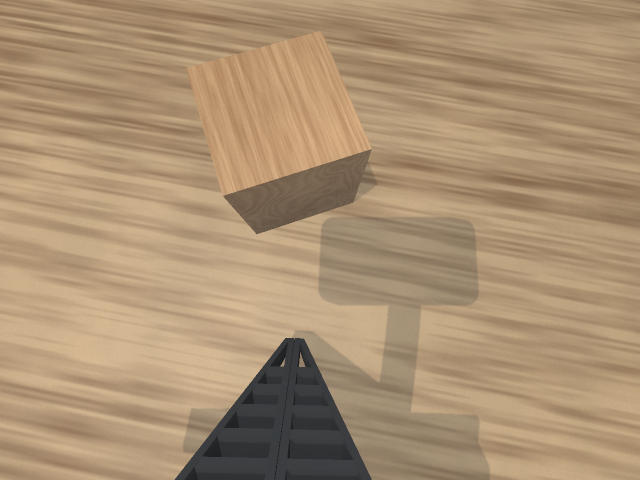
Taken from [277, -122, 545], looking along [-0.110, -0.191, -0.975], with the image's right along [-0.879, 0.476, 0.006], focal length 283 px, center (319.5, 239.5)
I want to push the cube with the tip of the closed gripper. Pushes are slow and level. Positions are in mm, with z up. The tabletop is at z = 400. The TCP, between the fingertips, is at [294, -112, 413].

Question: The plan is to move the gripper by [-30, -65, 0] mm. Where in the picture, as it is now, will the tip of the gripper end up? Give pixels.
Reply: [288, 191]

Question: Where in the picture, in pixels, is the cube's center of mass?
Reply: [284, 147]

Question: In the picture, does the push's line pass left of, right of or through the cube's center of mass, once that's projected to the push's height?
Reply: Through it

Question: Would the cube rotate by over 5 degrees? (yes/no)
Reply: no

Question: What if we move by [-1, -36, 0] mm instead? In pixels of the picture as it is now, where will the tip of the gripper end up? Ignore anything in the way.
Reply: [260, 270]

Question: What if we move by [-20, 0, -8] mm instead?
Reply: [333, 319]

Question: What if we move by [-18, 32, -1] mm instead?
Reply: [367, 390]

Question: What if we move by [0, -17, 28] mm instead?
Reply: [266, 309]

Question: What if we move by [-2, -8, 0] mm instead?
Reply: [291, 324]
